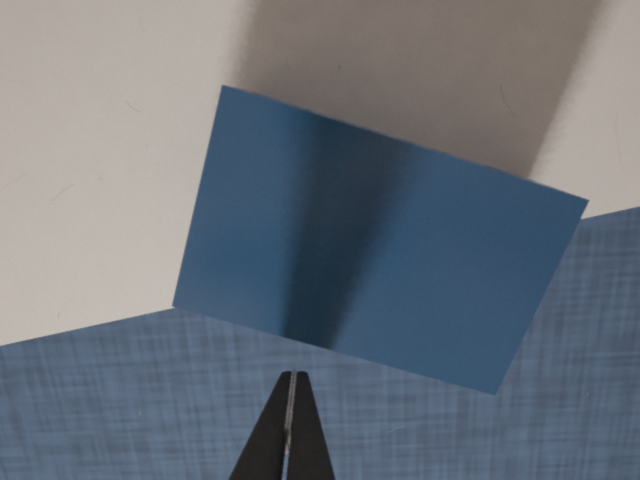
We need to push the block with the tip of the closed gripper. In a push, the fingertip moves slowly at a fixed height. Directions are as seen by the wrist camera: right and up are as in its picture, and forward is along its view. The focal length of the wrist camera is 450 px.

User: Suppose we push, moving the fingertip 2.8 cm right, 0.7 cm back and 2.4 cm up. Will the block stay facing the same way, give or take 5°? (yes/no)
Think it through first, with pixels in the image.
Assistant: The push goes from (295, 379) to (389, 305).
In the image, it goes mostly right.
The center of mass is at (366, 236). Projected to the push's height, it's at (369, 248).
The push's line passes below the center of mass.
Pushing right, below the center of mass, turns it counterclockwise.
Answer: no

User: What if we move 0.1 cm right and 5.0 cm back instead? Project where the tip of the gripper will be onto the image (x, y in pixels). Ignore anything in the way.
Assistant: (286, 458)

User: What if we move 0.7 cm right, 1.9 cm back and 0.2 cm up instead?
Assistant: (316, 395)

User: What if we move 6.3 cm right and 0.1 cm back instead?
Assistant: (503, 380)

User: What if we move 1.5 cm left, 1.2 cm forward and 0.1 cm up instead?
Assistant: (251, 366)
